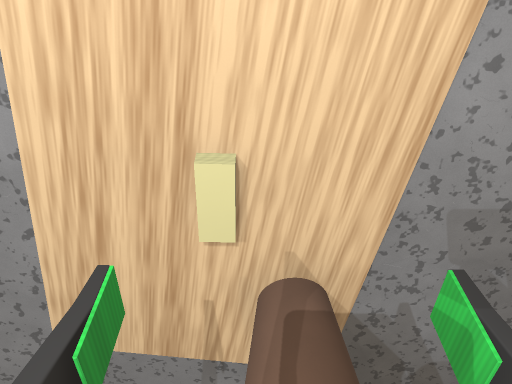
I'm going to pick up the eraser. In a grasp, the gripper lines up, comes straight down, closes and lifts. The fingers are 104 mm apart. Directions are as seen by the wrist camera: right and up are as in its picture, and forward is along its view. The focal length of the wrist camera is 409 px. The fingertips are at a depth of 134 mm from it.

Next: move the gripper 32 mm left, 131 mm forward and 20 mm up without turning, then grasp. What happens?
It's held firmly, and lifts cleanly.
